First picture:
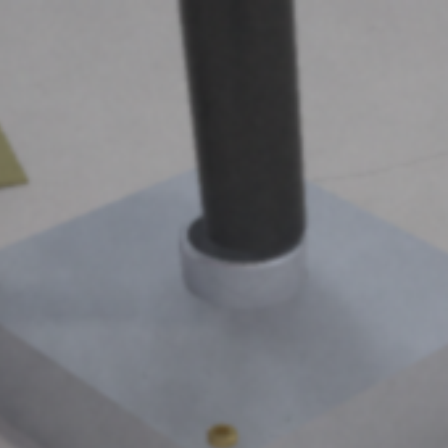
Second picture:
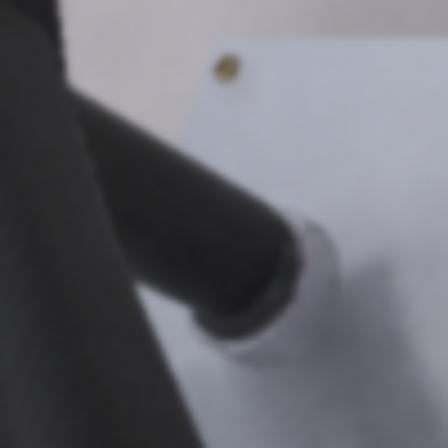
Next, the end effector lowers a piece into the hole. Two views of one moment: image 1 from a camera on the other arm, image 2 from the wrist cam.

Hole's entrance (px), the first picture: (242, 233)
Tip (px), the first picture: (255, 225)
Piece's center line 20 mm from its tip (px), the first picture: (244, 101)
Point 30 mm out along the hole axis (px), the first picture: (229, 42)
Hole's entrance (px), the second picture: (241, 273)
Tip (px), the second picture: (231, 256)
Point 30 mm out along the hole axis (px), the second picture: (78, 183)
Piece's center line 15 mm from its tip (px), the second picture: (154, 215)
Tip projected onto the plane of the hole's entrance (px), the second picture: (238, 260)
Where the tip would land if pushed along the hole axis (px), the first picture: (255, 234)

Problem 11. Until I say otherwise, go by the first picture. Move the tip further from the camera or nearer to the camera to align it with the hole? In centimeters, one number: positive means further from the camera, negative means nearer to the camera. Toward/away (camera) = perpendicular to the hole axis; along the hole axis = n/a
0.03

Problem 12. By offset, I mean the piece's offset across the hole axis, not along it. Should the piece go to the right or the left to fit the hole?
It should go to the left.

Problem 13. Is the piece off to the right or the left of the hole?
It's off to the right.

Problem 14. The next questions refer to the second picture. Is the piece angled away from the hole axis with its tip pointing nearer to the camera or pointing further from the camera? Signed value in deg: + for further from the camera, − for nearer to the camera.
1.2
